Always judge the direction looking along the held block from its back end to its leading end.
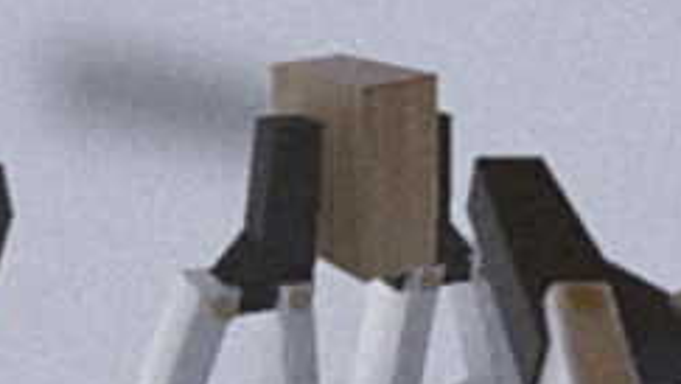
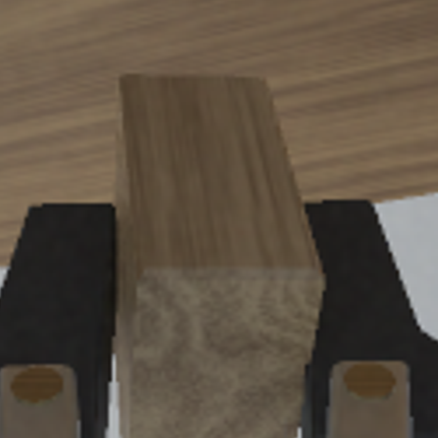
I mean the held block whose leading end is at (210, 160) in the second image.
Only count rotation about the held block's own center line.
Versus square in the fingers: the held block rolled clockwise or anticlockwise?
Clockwise

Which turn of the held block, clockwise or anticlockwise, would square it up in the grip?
Anticlockwise
